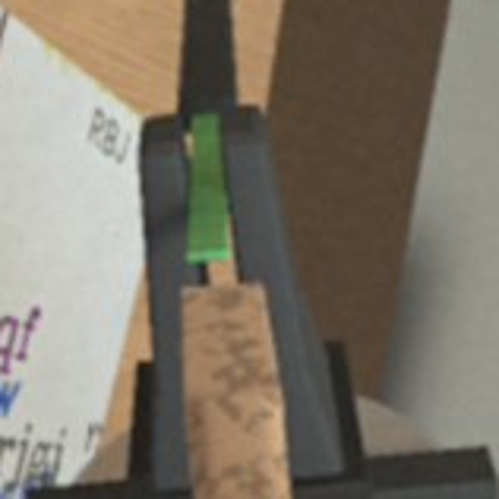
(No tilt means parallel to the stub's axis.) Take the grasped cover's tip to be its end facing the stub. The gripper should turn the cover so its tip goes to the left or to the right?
So the tip goes to the right.
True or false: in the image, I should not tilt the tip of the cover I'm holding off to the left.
True
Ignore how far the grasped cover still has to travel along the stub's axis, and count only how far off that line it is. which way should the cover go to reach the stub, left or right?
left
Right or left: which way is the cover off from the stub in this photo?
It's off to the right.
